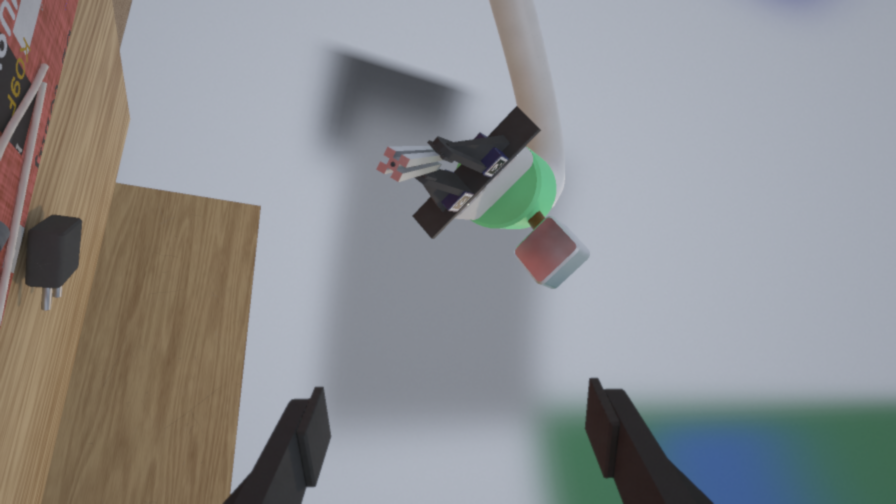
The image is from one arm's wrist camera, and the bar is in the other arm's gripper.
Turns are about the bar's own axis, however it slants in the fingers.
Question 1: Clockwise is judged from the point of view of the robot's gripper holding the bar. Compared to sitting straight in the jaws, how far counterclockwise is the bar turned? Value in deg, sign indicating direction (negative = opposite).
-15.1

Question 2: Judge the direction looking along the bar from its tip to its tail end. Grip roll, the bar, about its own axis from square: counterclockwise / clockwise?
Counterclockwise

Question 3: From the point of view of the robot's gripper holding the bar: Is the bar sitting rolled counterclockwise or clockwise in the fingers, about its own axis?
Clockwise

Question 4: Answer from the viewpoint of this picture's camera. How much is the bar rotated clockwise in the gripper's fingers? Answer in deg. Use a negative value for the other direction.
-15.1
